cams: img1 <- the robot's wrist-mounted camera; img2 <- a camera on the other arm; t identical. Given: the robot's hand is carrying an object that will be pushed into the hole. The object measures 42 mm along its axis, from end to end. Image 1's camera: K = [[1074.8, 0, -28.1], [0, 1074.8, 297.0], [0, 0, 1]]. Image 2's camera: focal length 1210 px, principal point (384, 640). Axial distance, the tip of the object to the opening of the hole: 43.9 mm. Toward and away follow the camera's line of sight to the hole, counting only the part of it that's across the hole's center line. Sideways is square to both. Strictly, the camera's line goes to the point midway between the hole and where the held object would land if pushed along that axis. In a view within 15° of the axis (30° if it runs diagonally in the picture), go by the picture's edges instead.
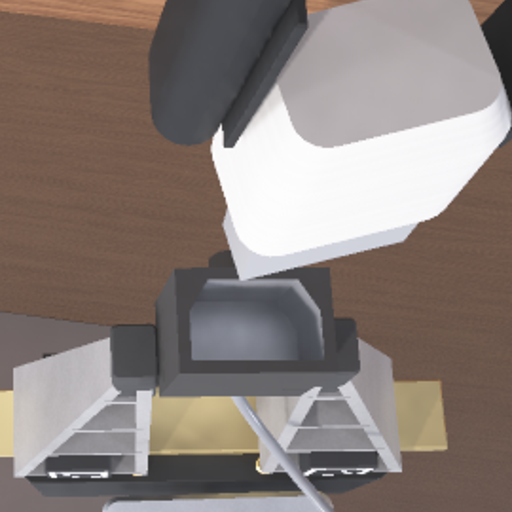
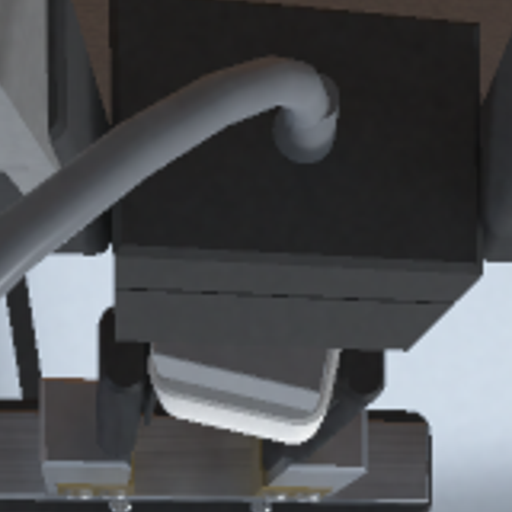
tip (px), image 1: (305, 214)
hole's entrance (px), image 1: (255, 319)
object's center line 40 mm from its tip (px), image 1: (377, 73)
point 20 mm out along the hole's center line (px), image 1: (285, 289)
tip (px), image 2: (248, 321)
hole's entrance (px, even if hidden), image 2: (263, 244)
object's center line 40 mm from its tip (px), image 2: (245, 377)
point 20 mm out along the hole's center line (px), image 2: (242, 302)
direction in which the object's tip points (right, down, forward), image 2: [0.12, 0.04, -0.99]
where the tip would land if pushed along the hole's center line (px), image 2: (295, 201)
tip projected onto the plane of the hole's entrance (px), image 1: (236, 296)
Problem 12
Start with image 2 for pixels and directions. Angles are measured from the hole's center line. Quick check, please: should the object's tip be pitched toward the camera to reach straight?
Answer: No
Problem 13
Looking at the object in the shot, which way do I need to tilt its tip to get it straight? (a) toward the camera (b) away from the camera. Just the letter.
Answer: b
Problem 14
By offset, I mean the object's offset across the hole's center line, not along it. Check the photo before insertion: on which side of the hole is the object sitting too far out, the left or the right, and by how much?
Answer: The right, 1.4 mm
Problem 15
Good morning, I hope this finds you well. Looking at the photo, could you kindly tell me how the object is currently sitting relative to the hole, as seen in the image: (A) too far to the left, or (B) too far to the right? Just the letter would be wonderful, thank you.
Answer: B
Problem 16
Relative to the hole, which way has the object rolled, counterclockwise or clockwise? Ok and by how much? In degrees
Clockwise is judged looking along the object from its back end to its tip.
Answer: counterclockwise, 13 deg
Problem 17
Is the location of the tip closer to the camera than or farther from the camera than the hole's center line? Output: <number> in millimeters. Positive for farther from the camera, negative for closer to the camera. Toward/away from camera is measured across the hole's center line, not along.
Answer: 4.9
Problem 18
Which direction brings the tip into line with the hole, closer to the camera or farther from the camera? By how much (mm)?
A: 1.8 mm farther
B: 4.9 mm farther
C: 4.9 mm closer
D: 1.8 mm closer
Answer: C
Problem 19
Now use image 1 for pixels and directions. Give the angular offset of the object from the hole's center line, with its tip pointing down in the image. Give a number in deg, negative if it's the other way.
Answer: 2
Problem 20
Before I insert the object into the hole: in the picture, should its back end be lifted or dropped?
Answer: Dropped
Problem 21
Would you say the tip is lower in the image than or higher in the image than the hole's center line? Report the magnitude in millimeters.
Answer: higher, 4.1 mm
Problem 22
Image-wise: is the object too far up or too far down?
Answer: Too far up
